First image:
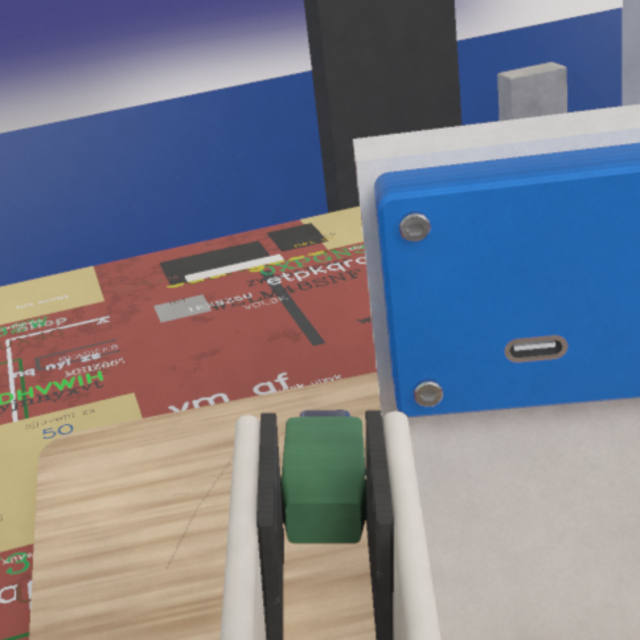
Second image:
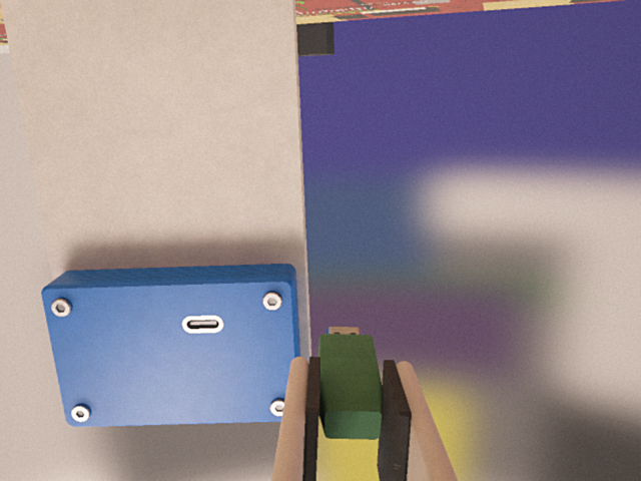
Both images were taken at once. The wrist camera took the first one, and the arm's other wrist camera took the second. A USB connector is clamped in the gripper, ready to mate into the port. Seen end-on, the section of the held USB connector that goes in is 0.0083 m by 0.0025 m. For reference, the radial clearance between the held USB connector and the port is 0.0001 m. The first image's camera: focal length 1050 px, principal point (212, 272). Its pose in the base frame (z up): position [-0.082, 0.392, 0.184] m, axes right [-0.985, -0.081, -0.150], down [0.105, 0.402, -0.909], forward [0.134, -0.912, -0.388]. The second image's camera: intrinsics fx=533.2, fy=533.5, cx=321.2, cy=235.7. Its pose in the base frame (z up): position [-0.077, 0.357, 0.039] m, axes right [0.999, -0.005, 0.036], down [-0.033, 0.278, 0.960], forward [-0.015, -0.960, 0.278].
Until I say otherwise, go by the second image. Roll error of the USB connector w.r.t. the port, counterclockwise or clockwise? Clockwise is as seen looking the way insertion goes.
Clockwise
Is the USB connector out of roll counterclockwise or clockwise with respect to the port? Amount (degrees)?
Clockwise, 4°
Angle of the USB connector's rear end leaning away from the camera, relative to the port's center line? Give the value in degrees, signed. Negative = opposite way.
5
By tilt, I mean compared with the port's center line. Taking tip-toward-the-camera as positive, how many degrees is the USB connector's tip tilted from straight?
5 degrees
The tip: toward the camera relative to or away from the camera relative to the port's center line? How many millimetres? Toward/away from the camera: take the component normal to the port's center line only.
Toward, 11.6 mm
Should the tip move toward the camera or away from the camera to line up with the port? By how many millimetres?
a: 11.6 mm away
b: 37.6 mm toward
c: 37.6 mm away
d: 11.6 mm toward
a
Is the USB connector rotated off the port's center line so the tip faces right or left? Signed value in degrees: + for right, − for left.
-2
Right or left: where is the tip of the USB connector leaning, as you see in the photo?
left
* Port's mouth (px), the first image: (536, 348)
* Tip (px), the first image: (324, 416)
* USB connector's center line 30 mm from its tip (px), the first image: (323, 516)
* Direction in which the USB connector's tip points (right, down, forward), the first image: [0.11, -0.32, 0.94]
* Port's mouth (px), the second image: (202, 324)
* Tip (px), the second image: (343, 330)
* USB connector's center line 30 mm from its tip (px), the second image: (352, 418)
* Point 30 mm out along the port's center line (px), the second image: (170, 389)
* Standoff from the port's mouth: 11.3 mm
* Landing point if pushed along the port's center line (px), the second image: (342, 310)
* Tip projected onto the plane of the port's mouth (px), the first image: (323, 381)
